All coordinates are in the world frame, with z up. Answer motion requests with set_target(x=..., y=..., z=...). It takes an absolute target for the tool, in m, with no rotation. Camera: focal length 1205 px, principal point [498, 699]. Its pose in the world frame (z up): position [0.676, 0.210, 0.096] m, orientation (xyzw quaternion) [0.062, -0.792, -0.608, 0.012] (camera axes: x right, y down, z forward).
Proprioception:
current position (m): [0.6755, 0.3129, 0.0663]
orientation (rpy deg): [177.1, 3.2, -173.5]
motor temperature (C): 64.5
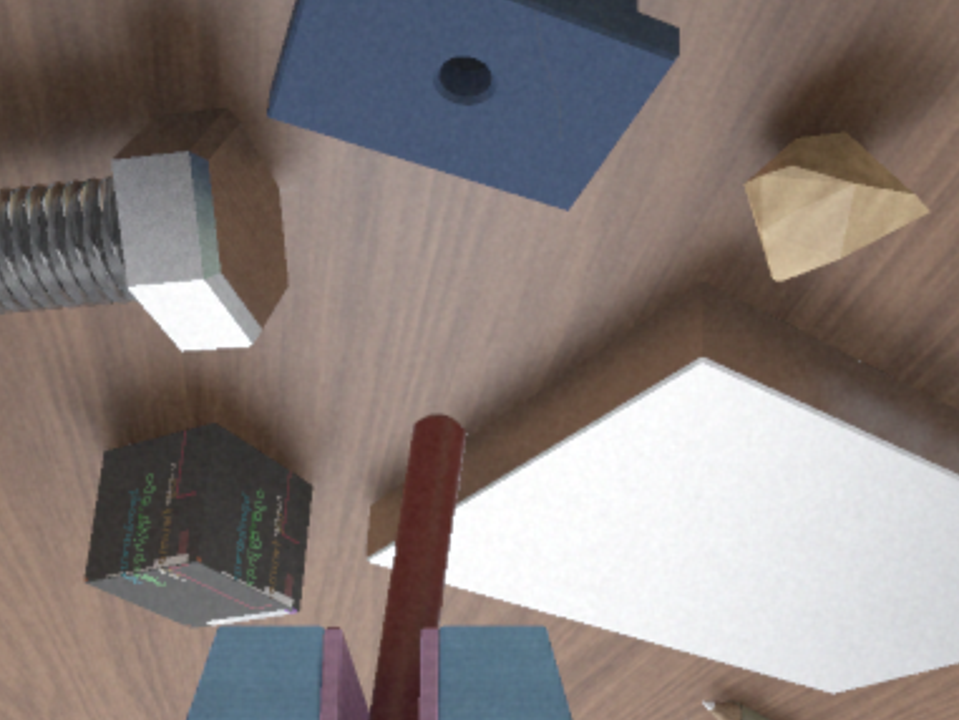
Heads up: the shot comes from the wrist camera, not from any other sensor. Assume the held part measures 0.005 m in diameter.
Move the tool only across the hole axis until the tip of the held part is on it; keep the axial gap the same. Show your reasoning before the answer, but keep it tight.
Now at [0.6755, 0.3129, 0.0663]
Move by [0.0003, -0.0023, 0.0000]
x: 0.6755 + 0.0003 = 0.6758
y: 0.3129 - 0.0023 = 0.3106
z: 0.0663 + 0.0000 = 0.0663
So: set_target(x=0.6758, y=0.3106, z=0.0663)
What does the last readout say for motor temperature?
64.5 C
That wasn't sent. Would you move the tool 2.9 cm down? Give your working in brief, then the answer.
Now at [0.6755, 0.3129, 0.0663]
Move by [0.0000, 0.0000, -0.0290]
x: 0.6755 + 0.0000 = 0.6755
y: 0.3129 + 0.0000 = 0.3129
z: 0.0663 - 0.0290 = 0.0373
So: set_target(x=0.6755, y=0.3129, z=0.0373)
